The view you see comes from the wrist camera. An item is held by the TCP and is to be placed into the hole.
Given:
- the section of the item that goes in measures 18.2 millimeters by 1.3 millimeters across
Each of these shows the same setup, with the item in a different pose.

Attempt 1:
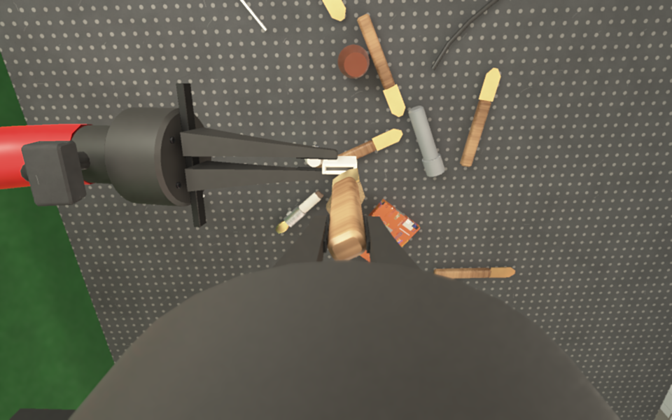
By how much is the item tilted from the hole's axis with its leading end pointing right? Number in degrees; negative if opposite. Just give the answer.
0

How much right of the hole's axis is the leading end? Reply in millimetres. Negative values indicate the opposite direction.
3.8

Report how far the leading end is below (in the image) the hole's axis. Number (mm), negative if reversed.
1.5
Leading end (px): [345, 171]
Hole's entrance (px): [339, 169]
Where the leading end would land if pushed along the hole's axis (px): [345, 171]

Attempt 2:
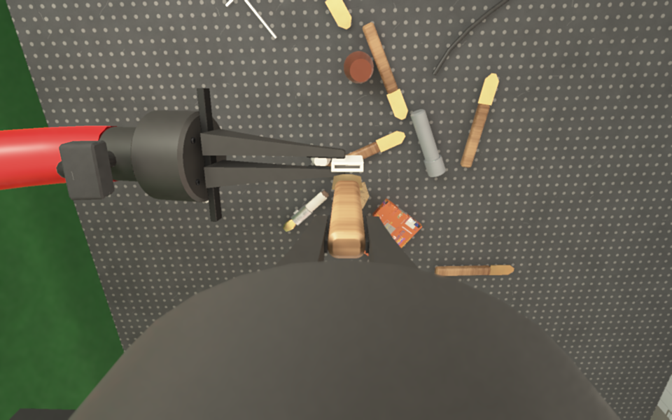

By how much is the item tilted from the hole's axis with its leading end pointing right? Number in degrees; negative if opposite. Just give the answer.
0

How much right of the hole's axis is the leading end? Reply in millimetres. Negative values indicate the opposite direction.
0.0

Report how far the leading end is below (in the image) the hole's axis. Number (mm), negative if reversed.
0.0
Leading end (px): [347, 174]
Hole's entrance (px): [347, 167]
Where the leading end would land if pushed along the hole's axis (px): [347, 167]

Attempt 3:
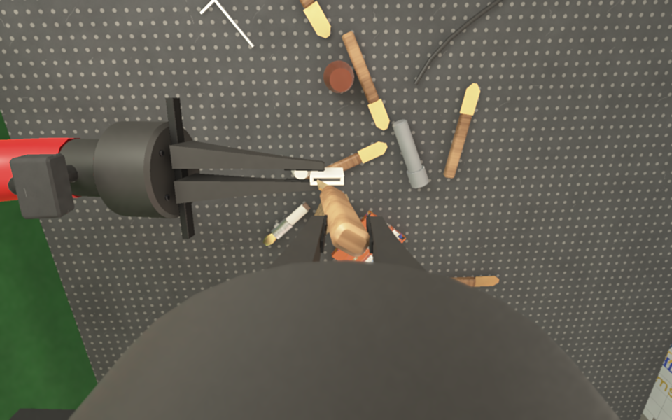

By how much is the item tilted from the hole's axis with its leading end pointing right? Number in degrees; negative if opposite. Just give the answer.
-5

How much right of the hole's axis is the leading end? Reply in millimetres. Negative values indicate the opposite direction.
0.5

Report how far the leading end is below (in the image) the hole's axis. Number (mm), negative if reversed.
1.7
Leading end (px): [327, 184]
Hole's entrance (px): [327, 180]
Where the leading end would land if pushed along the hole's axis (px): [327, 182]

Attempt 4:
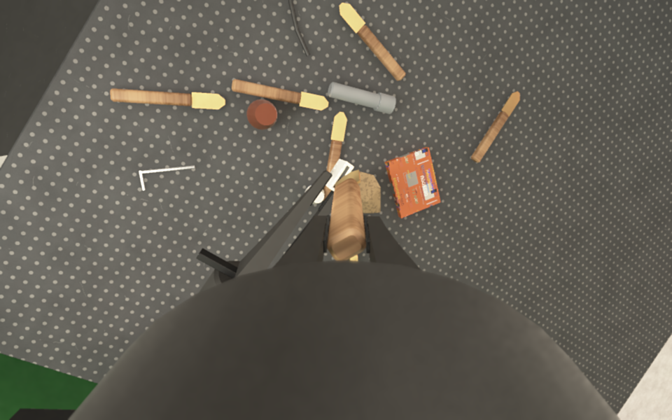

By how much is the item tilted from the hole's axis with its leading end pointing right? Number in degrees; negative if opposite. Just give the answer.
12

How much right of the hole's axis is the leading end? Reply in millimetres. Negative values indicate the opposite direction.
-0.7

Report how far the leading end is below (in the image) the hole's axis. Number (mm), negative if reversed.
-4.7
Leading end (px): [347, 174]
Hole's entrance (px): [341, 177]
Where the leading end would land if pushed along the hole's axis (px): [340, 171]

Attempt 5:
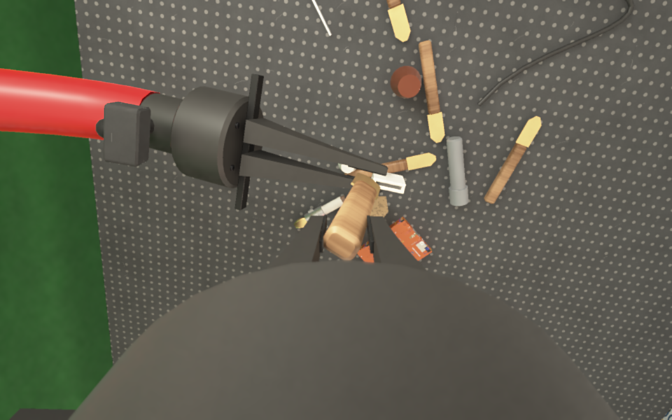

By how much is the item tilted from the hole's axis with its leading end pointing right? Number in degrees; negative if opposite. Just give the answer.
5

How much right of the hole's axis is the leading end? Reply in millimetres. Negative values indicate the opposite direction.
-14.0

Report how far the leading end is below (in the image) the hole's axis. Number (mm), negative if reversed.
-9.5
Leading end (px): [369, 177]
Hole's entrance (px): [388, 186]
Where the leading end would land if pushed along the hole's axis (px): [369, 173]

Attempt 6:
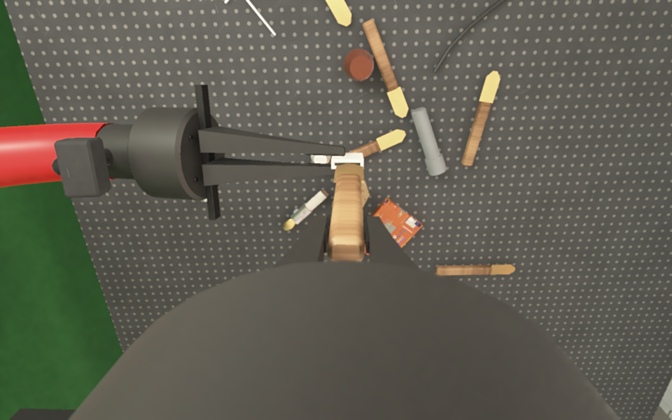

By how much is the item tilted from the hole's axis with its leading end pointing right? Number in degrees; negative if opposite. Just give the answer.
1

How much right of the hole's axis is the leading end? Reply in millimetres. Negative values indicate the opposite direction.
1.5

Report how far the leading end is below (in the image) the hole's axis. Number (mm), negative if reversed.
-4.7
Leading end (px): [349, 164]
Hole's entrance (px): [347, 164]
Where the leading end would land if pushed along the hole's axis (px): [349, 158]

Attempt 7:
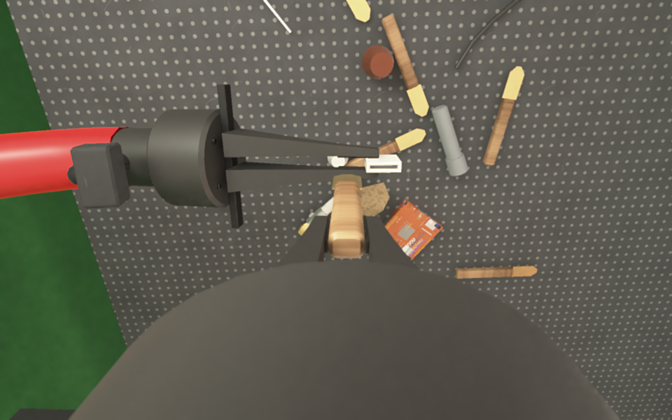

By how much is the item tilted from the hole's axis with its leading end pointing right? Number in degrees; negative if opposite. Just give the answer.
1

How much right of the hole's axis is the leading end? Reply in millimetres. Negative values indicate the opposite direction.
-25.5

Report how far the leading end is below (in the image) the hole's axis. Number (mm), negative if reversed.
4.6
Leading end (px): [347, 174]
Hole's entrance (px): [384, 167]
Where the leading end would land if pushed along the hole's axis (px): [347, 173]

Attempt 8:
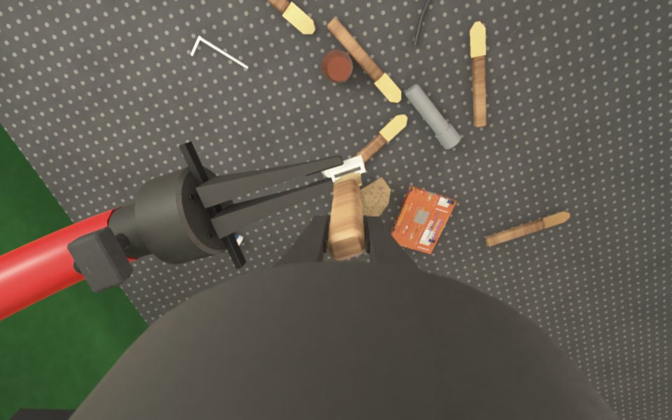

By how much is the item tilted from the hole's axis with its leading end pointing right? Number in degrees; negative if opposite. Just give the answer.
0

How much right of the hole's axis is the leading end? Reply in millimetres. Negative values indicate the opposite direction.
-0.3

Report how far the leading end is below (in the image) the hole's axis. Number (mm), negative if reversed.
0.2
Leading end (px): [347, 174]
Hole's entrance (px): [347, 172]
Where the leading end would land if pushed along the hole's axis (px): [347, 173]
